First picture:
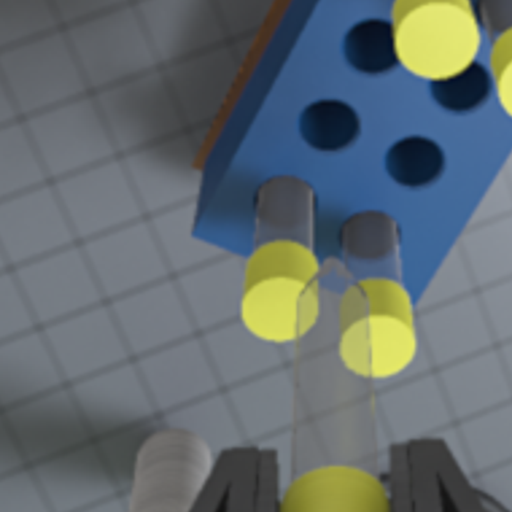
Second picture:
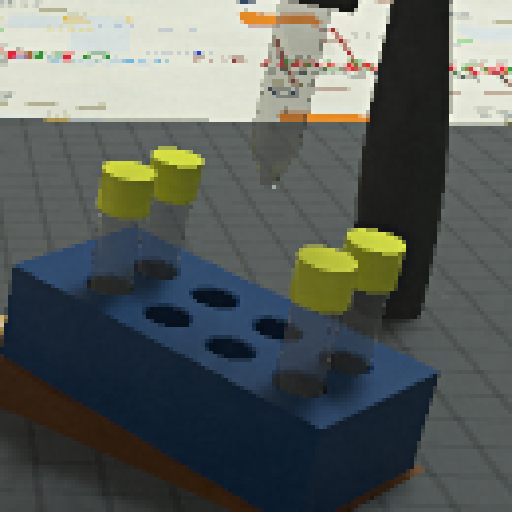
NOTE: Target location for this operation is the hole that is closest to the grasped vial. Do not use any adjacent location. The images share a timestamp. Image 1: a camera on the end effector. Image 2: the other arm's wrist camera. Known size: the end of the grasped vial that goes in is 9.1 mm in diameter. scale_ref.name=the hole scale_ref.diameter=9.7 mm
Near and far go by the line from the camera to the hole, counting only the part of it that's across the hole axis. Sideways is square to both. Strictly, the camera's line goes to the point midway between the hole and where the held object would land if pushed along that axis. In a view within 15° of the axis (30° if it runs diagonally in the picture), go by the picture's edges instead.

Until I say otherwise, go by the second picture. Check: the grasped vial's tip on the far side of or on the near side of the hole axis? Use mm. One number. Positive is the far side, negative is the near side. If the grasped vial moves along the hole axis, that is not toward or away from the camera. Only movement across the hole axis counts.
0.2
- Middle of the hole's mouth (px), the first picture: [328, 127]
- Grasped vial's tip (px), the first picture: [332, 264]
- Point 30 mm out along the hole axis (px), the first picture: [329, 240]
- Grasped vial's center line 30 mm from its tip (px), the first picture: [334, 442]
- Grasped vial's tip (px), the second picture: [266, 184]
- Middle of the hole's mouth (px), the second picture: [230, 347]
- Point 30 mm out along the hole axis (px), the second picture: [260, 210]
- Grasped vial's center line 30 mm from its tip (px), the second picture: [298, 34]
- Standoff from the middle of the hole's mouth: 35.2 mm
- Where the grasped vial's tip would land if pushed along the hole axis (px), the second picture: [231, 346]
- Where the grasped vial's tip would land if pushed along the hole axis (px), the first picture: [330, 127]
